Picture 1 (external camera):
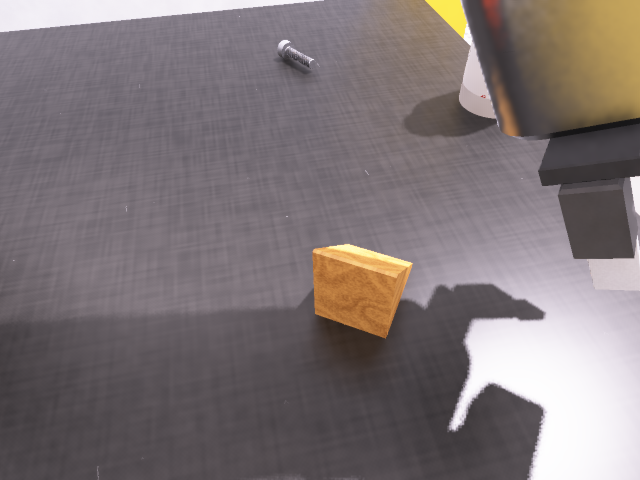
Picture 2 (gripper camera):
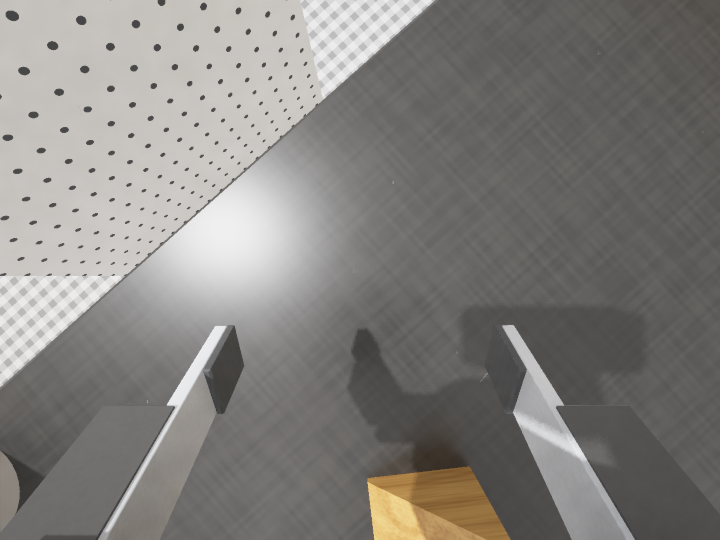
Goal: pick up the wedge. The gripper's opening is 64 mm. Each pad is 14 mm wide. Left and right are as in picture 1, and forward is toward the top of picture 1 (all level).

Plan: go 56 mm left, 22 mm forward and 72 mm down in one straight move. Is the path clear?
No.
